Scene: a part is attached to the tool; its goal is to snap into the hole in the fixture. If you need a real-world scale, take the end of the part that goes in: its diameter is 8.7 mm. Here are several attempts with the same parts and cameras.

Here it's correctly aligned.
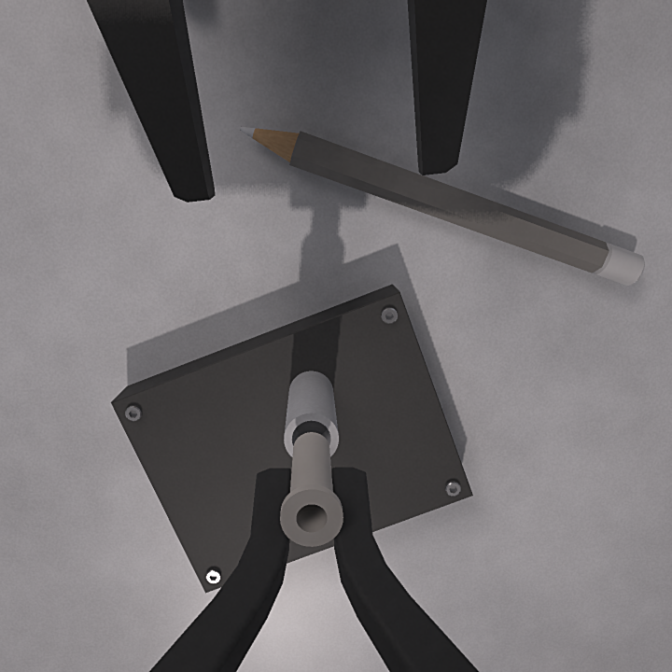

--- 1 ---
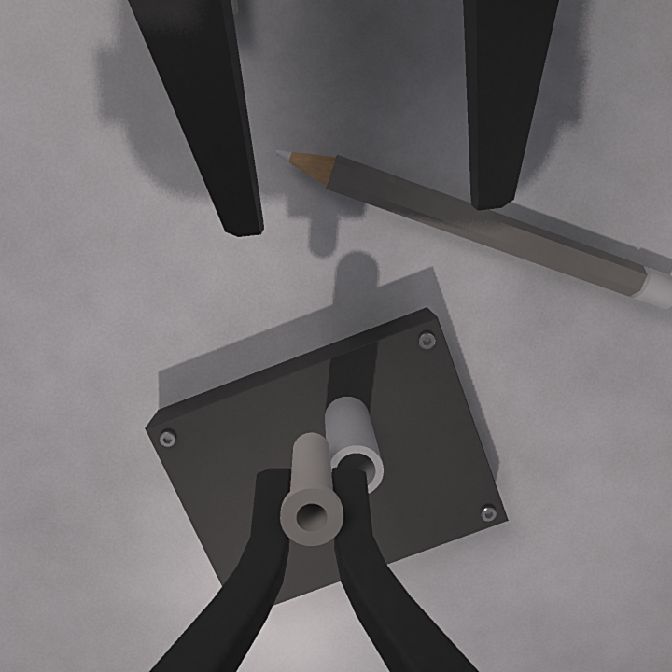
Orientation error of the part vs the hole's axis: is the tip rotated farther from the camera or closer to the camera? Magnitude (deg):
Farther, 0.5°
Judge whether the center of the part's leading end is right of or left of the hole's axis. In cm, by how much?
Left, 1.02 cm
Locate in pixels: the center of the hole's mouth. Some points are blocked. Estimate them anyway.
(355, 471)
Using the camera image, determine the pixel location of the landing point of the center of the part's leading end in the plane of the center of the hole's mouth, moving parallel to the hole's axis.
(311, 445)

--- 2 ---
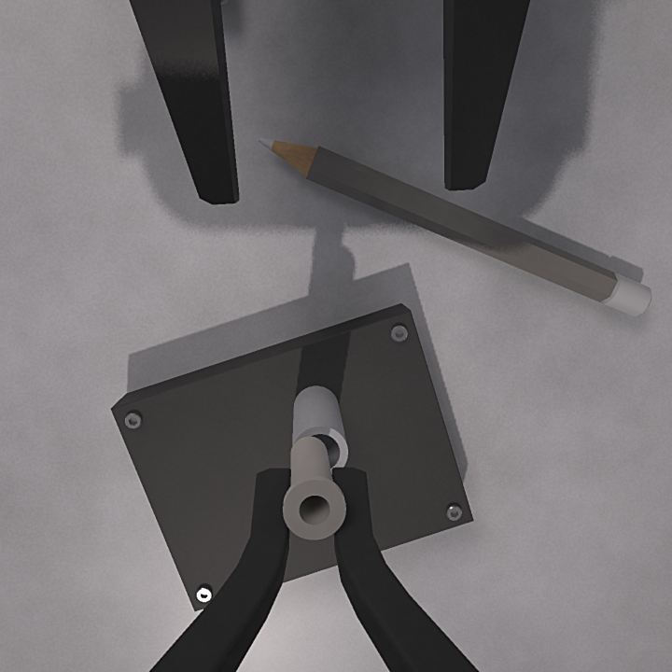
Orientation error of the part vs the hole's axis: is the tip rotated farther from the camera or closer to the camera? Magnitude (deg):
Farther, 2.6°
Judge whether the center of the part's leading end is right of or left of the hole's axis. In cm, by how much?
Left, 0.27 cm
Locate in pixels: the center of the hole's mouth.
(320, 453)
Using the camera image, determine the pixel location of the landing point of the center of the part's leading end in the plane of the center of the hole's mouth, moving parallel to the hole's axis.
(308, 449)

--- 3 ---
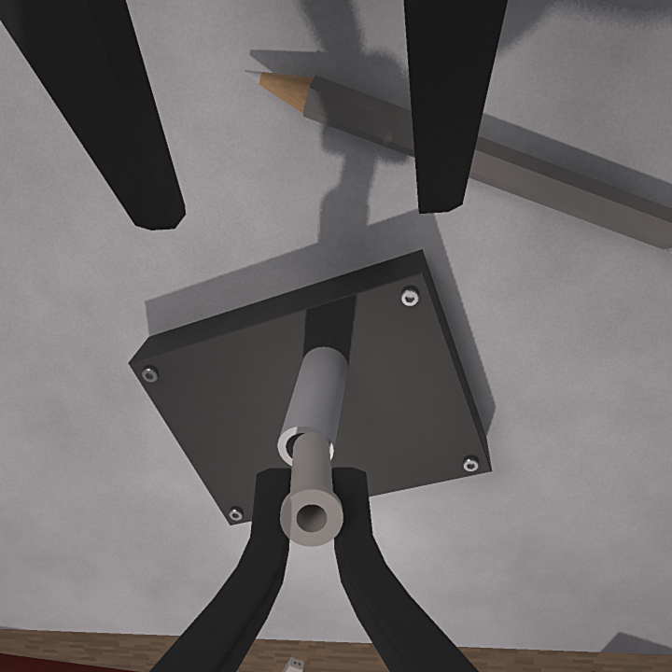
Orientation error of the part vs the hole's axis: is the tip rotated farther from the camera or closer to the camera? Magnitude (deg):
Farther, 18.1°
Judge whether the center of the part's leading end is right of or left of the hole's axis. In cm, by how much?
Right, 0.14 cm
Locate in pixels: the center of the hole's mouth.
(305, 448)
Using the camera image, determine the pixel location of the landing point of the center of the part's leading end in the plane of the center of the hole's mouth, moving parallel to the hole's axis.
(312, 445)
